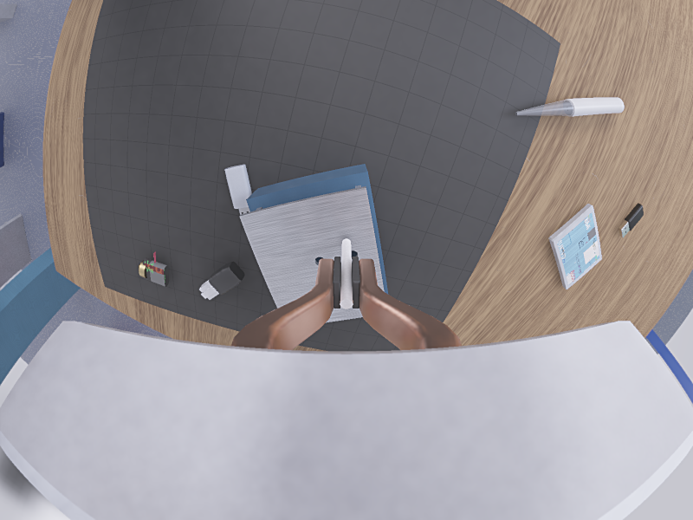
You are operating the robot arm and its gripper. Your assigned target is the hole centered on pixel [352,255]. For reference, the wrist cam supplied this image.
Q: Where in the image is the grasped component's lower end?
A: [346, 242]
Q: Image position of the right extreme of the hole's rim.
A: [357, 255]
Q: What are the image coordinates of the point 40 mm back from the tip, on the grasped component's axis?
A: [346, 297]
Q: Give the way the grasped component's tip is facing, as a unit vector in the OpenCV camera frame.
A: [0.00, -0.51, 0.86]
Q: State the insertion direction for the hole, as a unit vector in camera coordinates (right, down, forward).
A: [0.00, -0.51, 0.86]
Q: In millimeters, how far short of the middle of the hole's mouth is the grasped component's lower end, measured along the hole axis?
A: 2.2 mm
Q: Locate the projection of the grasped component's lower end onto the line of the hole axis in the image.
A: [352, 257]
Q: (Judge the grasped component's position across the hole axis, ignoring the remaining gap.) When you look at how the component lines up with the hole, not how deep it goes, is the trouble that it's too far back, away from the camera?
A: No
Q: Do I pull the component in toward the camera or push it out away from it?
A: Push it out away from the camera, 8.0 mm.
